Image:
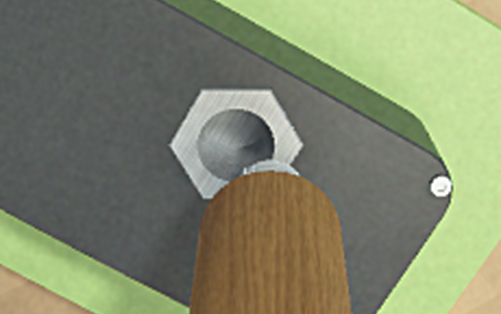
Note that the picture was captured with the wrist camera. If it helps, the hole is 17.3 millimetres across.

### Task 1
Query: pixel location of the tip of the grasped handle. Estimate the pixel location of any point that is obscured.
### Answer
(270, 191)
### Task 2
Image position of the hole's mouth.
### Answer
(236, 146)
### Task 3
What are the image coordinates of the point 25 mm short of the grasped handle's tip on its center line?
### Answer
(270, 239)
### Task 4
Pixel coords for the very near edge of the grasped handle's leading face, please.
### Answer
(269, 161)
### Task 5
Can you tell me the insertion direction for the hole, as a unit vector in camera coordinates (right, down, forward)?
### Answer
[-0.03, -0.30, 0.95]
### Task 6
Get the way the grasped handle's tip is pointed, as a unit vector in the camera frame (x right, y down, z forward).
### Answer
[0.00, -0.30, 0.95]
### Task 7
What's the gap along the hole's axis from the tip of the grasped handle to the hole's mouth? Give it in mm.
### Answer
5 mm
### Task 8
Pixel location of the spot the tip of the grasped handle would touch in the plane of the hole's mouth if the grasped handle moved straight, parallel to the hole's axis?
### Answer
(269, 183)
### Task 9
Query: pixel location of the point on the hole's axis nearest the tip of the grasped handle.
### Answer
(235, 154)
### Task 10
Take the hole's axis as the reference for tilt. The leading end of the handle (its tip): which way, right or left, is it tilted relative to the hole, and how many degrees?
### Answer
Right, 2°
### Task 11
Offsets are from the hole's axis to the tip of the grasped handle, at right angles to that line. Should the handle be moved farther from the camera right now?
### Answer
No
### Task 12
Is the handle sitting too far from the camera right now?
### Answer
Yes
